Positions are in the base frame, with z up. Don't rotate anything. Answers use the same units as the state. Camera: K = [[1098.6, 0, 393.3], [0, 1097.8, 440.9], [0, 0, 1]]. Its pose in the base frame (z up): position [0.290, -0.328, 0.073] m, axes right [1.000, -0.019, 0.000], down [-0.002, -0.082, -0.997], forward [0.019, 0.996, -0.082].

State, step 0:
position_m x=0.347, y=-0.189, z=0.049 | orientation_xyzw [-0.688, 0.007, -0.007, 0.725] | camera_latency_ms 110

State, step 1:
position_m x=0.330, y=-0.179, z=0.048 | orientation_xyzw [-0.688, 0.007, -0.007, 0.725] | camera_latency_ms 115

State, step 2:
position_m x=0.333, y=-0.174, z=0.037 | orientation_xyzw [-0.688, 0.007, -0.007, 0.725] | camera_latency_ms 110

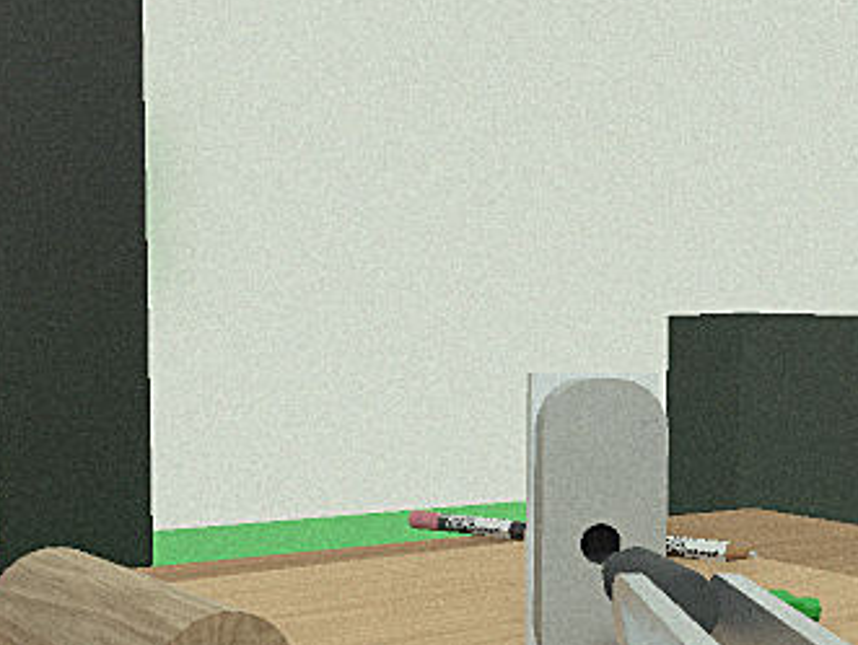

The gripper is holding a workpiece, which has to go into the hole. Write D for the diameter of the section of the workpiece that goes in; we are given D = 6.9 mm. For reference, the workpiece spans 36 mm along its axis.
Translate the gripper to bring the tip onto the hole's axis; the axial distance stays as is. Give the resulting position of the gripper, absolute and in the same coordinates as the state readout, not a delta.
x=0.335, y=-0.174, z=0.037

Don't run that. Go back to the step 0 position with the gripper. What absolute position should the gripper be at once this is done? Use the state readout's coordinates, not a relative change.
x=0.347, y=-0.189, z=0.049

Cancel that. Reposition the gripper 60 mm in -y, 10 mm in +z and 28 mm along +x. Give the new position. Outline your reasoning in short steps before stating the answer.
Now at x=0.333, y=-0.174, z=0.037
Move by x=0.028, y=-0.060, z=0.010
x: 0.333 + 0.028 = 0.361
y: -0.174 - 0.060 = -0.234
z: 0.037 + 0.010 = 0.047
So: x=0.361, y=-0.234, z=0.047

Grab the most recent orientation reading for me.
[-0.688, 0.007, -0.007, 0.725]
